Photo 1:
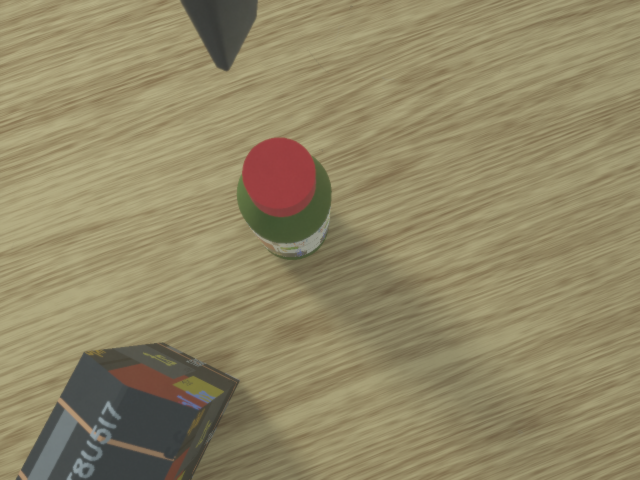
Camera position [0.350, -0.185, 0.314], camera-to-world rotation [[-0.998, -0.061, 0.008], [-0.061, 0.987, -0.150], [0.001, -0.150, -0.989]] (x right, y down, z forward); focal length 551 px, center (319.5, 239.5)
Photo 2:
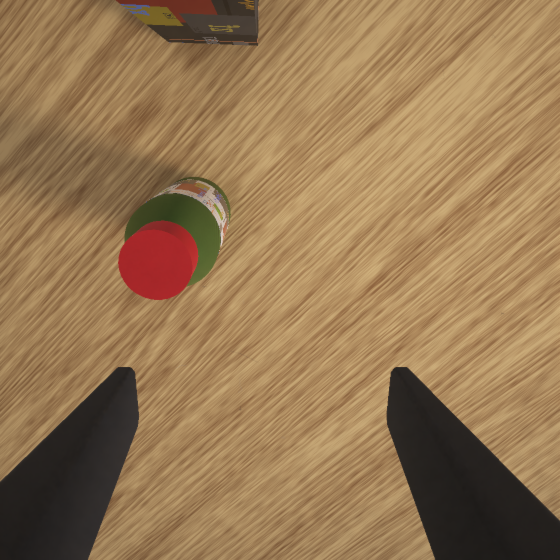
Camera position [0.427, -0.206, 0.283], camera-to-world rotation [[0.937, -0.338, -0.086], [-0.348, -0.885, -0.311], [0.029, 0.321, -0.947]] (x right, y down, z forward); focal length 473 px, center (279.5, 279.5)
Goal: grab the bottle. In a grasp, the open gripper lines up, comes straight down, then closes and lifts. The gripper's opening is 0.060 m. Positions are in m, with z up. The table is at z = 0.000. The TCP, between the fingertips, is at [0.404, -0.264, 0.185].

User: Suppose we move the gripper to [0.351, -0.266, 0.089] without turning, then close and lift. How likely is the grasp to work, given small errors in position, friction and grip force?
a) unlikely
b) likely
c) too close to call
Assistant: a
